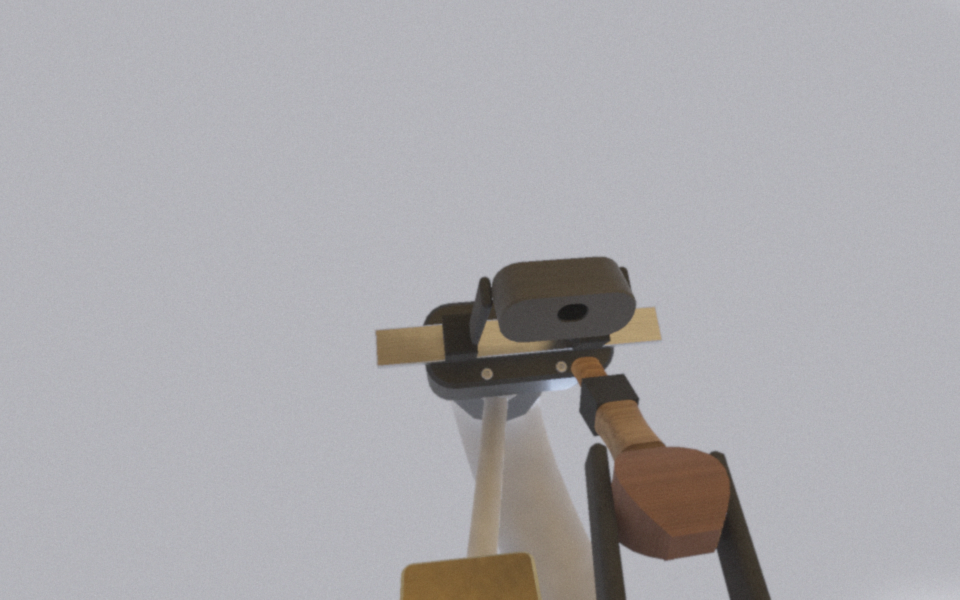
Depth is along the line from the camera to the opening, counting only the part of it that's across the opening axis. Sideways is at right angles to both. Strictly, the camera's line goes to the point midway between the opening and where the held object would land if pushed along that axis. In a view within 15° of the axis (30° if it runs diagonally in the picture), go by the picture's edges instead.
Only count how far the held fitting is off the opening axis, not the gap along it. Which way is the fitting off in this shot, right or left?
It's off to the left.
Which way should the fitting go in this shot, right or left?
It should go right.
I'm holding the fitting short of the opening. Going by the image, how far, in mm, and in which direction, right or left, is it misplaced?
2 mm, left
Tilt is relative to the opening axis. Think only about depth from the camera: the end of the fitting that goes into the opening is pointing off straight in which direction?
Away from the camera
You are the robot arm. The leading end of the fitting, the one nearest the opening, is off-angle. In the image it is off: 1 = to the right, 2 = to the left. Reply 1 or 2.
2
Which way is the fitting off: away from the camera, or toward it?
away
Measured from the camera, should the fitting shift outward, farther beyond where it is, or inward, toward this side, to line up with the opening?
Inward
